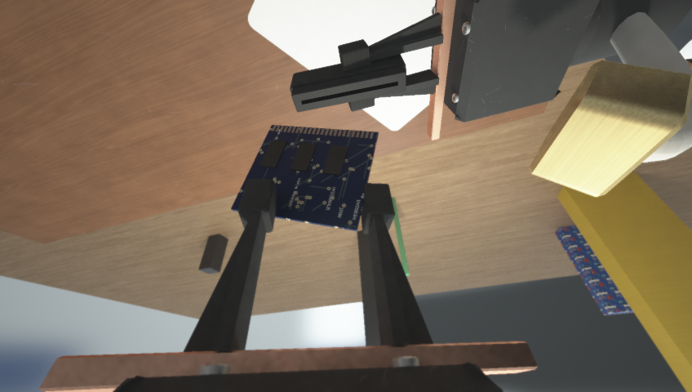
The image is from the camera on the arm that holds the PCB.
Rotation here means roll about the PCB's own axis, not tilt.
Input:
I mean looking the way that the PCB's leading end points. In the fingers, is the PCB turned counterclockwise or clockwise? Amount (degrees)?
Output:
Counterclockwise, 15.1°
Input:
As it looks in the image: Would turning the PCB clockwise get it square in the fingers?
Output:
Yes
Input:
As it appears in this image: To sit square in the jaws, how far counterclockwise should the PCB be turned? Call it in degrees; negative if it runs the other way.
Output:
-15.1
